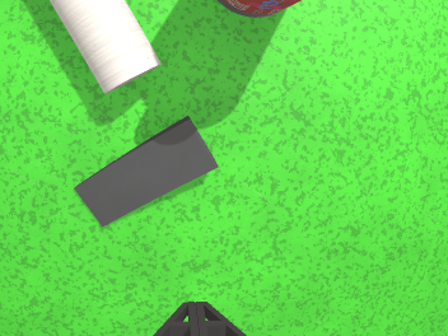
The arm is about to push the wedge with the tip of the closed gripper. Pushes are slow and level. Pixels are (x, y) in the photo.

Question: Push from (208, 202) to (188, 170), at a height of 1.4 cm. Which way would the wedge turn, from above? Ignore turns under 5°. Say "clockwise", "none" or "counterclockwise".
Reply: counterclockwise
